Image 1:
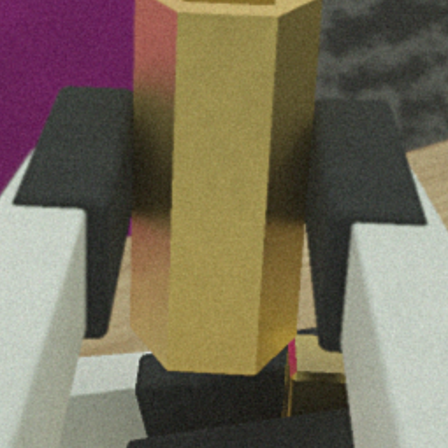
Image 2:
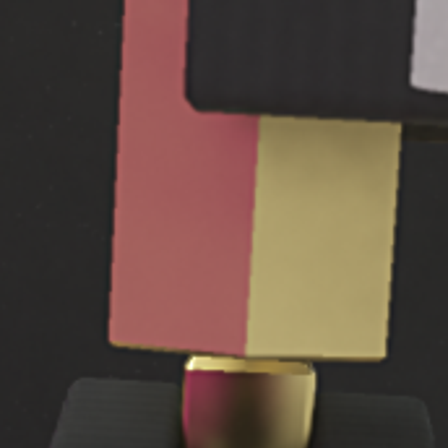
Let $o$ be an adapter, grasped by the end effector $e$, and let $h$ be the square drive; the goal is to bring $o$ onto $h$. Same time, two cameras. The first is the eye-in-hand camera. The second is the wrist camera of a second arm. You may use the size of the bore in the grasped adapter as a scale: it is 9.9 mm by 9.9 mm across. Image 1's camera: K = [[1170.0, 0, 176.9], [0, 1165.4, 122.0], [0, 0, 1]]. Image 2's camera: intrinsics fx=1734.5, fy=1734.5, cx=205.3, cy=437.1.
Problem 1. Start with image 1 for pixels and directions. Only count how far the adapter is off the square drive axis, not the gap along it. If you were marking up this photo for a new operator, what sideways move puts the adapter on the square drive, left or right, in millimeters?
Right, 14.1 mm
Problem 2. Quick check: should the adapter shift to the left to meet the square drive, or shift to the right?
It should shift to the right.
